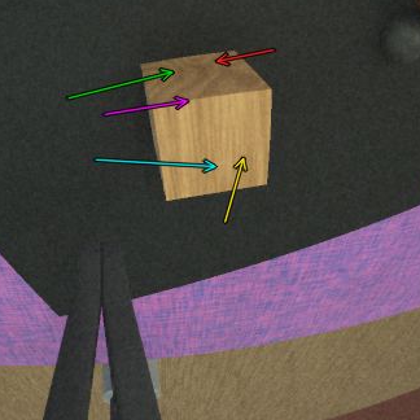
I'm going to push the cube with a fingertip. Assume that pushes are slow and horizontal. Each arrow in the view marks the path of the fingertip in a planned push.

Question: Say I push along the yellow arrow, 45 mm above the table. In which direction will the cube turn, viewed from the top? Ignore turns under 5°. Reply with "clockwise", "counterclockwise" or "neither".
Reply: counterclockwise
